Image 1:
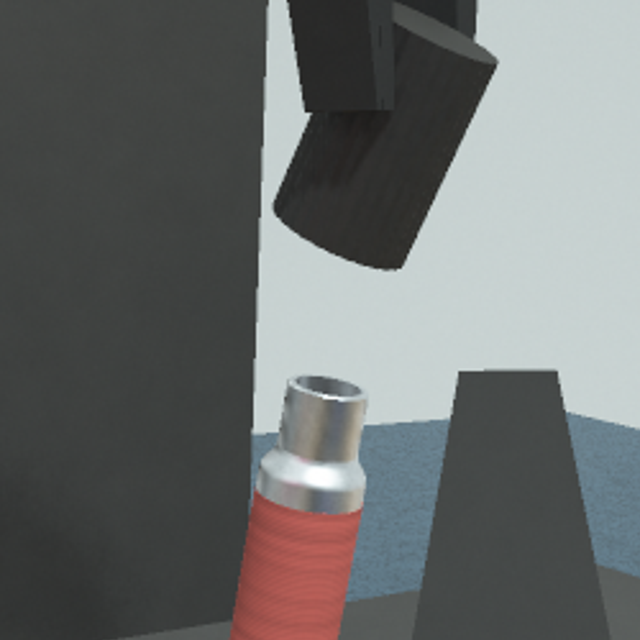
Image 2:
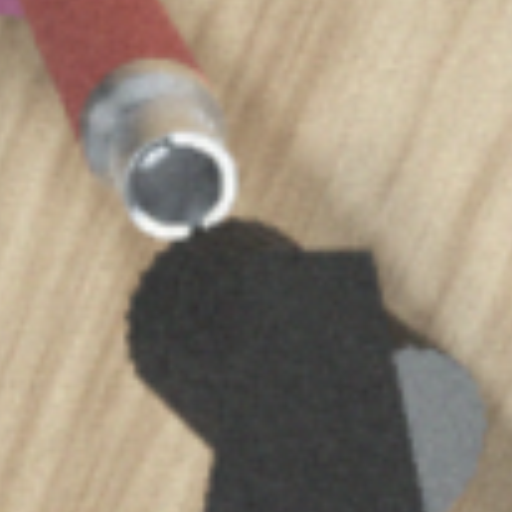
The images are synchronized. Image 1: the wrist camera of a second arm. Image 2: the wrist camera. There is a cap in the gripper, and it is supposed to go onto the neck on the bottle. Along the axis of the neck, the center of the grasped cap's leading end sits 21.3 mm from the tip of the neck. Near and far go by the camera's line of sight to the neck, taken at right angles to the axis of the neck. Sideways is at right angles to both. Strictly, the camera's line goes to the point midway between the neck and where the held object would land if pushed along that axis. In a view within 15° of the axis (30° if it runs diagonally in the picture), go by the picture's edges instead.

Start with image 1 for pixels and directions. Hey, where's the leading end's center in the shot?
(338, 234)

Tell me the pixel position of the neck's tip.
(328, 386)

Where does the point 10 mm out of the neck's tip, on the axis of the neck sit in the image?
(341, 316)

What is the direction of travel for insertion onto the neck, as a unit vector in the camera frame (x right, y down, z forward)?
[-0.20, 0.93, 0.30]

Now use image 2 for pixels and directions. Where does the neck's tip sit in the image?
(180, 187)

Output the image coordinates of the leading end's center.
(218, 313)

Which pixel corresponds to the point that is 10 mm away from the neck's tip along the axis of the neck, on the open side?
(200, 228)

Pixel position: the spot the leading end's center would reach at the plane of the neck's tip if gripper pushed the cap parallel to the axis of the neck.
(173, 218)

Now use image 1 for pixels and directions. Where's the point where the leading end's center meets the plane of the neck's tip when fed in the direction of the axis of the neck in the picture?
(311, 387)

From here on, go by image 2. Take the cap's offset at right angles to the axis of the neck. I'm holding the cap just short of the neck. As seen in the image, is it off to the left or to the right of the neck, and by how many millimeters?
To the left, 2.0 mm

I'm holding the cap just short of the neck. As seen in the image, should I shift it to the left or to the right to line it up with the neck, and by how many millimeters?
To the right, 2.0 mm

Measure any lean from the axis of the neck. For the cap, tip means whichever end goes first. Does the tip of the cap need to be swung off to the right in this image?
Yes.

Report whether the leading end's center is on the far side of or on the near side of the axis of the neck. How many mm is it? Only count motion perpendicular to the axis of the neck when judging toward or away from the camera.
2.8 mm to the far side

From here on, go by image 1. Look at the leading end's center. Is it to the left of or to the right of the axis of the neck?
left

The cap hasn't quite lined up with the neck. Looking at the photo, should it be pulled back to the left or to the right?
It should be pulled back to the right.
